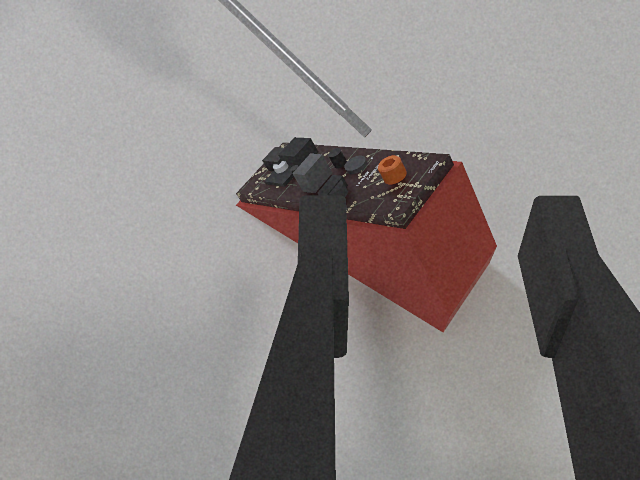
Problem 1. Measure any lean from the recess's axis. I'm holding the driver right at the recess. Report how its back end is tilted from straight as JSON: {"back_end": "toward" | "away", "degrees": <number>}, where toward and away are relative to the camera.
{"back_end": "away", "degrees": 24}
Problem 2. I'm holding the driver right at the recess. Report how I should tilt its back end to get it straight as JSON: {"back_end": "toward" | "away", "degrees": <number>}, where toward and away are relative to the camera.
{"back_end": "toward", "degrees": 24}
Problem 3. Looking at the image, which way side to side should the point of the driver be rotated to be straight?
Left
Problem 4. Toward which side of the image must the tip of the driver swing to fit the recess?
Left
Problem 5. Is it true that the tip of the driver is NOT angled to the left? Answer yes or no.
yes
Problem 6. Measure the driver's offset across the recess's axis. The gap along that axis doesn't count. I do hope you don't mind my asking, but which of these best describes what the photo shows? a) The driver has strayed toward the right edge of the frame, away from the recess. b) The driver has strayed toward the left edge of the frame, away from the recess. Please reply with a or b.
b
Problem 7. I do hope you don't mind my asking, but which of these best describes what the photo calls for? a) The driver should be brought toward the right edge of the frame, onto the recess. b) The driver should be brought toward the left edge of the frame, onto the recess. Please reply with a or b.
a
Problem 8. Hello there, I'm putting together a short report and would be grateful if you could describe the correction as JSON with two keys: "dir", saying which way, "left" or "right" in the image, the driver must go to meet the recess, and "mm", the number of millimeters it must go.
{"dir": "right", "mm": 1.6}
